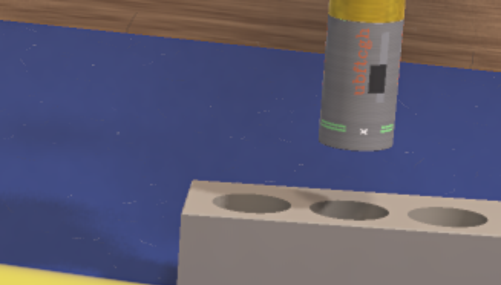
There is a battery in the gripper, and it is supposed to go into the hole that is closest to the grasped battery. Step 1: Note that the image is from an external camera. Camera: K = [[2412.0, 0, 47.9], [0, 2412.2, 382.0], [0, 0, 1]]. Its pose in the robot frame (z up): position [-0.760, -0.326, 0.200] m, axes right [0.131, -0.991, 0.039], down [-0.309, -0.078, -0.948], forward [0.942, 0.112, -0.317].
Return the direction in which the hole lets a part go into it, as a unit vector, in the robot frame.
[0.00, 0.00, -1.00]

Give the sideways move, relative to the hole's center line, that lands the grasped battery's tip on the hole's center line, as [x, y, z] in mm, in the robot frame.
[0.4, 0.2, 0.0]

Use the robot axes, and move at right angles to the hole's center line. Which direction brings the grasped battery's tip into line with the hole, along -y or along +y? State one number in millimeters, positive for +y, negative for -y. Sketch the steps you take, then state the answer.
Move right ≈ -0.2 mm, along [-0.01, -1.00, 0.00]
Move to the far side ≈ 0.4 mm, along [1.00, -0.01, 0.00]
y: -0.2 × -1.0 + 0.4 × -0.01 = 0.2 mm
Answer: 0.2

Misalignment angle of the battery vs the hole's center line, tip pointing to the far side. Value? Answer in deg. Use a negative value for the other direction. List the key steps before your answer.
If it were straight, the battery would be seen about 78° from end-on
It's seen about 77° from end-on
Its top leans 78 - 77 = 1° to the near side, so its tip points to the far side
Answer: 1

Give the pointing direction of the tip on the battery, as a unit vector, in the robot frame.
[0.01, 0.00, -1.00]

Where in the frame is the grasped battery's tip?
[355, 143]

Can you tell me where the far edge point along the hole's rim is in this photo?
[350, 200]

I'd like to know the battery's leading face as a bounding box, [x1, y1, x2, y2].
[318, 134, 392, 152]

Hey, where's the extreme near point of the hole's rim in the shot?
[348, 219]

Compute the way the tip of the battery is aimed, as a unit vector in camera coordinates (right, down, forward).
[-0.04, 0.95, 0.32]

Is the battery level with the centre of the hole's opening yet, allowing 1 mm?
no

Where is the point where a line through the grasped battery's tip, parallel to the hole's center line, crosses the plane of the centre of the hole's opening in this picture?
[349, 210]
